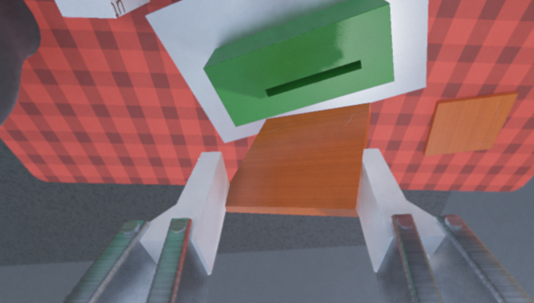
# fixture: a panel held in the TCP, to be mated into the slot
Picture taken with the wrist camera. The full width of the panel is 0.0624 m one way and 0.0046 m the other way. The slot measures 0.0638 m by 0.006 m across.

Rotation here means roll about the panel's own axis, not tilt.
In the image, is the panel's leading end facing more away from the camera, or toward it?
Away
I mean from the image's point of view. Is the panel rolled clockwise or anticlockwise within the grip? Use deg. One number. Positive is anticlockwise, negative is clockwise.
21
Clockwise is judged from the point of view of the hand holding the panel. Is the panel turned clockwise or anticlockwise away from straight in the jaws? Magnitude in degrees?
Anticlockwise, 21°
